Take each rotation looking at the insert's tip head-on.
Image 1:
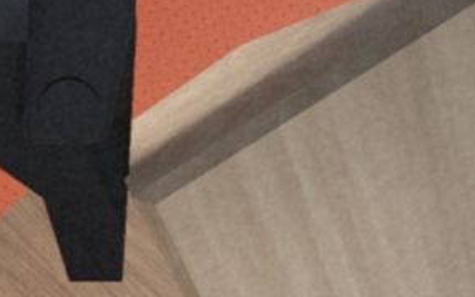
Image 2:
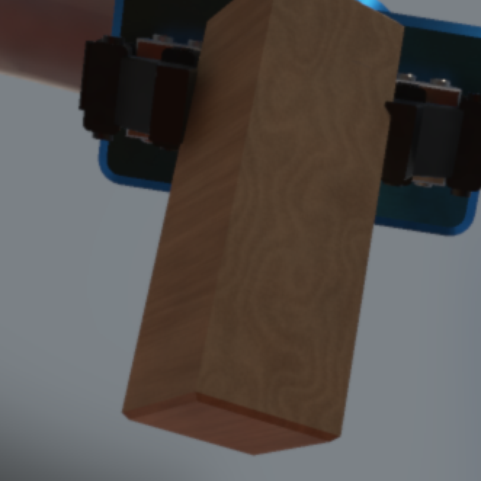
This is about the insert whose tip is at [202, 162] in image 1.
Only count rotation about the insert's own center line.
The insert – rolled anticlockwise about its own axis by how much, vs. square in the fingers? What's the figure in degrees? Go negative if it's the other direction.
-31
